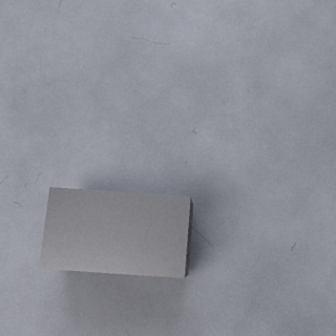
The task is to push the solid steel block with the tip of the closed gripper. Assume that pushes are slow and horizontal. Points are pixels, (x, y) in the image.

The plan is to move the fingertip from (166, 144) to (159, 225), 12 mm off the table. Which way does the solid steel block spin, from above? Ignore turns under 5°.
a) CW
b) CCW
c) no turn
a

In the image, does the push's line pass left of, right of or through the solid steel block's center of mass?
Right of it

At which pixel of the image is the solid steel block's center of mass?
(123, 233)
